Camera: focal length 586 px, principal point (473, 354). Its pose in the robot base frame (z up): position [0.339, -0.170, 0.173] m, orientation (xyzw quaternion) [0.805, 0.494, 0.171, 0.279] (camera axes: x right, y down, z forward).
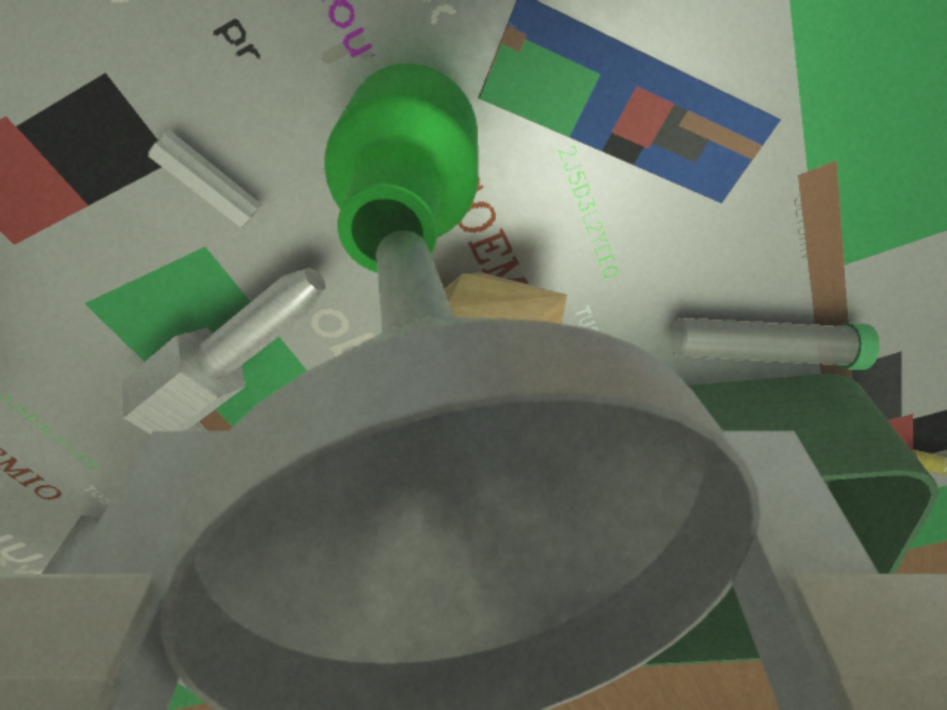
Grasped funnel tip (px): (402, 254)
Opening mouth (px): (387, 232)
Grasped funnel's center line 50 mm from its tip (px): (438, 411)
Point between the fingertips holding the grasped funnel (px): (473, 455)
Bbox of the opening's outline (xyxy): [351, 198, 423, 264]
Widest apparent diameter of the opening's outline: 73 px
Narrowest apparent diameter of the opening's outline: 64 px
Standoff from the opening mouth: 2.9 mm
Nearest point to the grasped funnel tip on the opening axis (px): (385, 238)
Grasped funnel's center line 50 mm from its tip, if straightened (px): (370, 417)
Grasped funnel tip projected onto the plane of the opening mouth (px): (403, 247)
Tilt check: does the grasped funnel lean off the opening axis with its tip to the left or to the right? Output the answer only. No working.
Left
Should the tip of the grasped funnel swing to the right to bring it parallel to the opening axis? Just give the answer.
Yes
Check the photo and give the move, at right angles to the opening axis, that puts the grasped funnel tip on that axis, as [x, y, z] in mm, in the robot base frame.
[-4.8, -1.3, 0.0]
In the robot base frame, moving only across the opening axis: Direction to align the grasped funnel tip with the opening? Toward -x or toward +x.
-x
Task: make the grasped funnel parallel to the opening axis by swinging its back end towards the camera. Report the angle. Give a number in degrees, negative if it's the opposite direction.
-4
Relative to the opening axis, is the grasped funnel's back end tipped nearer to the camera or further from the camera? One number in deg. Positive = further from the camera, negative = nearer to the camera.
-4
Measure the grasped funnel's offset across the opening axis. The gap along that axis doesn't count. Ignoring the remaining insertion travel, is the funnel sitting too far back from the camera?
Yes.
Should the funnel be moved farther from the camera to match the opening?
No
